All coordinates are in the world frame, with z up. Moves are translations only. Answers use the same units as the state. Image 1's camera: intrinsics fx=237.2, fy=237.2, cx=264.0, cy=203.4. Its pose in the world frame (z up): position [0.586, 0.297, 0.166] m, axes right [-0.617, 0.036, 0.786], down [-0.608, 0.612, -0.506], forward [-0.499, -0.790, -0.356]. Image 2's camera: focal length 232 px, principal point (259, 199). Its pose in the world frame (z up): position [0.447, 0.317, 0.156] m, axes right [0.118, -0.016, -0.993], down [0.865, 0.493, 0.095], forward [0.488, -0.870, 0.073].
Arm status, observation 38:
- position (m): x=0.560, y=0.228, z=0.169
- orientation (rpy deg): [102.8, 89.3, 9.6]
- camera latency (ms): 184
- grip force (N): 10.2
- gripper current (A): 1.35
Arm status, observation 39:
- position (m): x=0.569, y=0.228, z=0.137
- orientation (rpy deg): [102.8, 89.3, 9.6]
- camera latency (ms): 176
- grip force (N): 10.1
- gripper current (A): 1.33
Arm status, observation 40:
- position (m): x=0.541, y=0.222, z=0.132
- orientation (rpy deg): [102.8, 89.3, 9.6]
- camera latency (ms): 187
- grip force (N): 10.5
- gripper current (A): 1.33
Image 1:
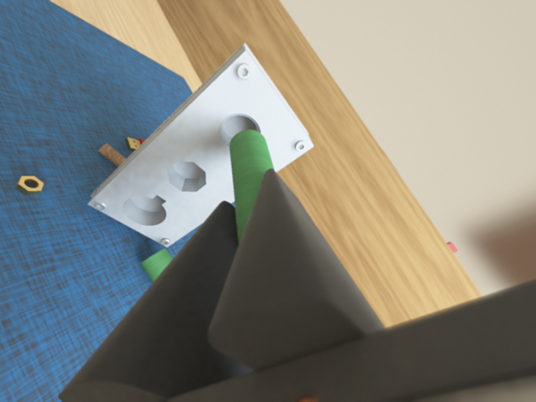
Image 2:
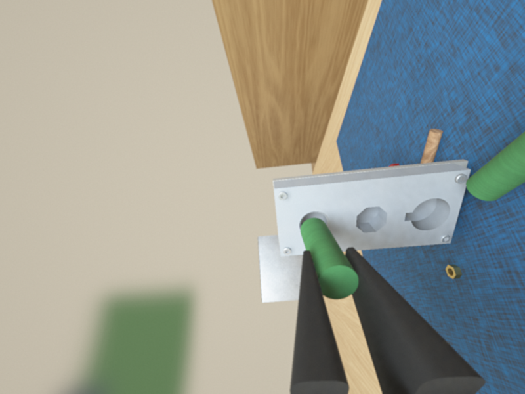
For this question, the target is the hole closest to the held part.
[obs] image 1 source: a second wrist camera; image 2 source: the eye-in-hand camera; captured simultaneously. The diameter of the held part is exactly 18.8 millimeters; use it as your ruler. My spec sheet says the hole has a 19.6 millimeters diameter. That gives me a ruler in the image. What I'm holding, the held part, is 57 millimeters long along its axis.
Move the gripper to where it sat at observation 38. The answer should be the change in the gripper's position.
x=0.019, y=0.006, z=0.037
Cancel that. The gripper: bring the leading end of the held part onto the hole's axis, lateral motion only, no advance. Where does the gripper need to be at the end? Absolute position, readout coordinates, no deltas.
x=0.544, y=0.222, z=0.129
